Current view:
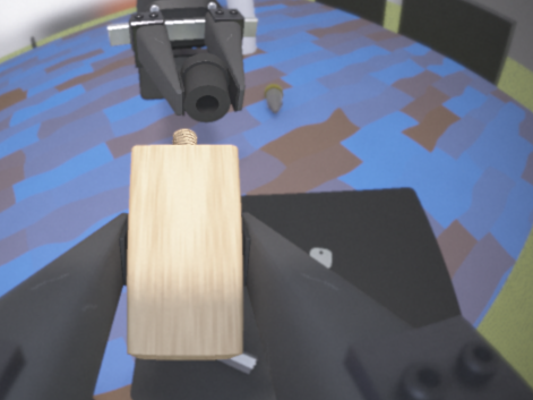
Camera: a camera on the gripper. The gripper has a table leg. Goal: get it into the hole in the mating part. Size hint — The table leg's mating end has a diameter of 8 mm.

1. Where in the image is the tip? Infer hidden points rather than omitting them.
(184, 136)
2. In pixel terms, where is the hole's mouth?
(207, 104)
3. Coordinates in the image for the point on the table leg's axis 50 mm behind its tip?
(184, 291)
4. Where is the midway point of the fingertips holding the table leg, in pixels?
(184, 234)
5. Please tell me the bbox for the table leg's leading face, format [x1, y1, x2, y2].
[173, 128, 196, 144]
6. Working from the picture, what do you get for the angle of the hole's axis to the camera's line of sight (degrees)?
36 deg
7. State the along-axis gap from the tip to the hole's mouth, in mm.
25.0 mm
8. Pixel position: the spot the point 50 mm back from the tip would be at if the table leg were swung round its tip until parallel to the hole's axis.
(186, 284)
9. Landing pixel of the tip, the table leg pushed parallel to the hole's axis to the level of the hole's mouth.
(184, 93)
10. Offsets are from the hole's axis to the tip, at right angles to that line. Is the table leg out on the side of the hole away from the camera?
No
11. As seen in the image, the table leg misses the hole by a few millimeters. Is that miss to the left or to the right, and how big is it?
To the left, 8.7 mm
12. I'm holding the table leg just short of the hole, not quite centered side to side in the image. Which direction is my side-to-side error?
Leftward.
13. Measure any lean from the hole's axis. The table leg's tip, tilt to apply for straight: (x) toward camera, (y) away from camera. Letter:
y
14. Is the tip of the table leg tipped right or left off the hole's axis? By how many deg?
Right, 1 deg
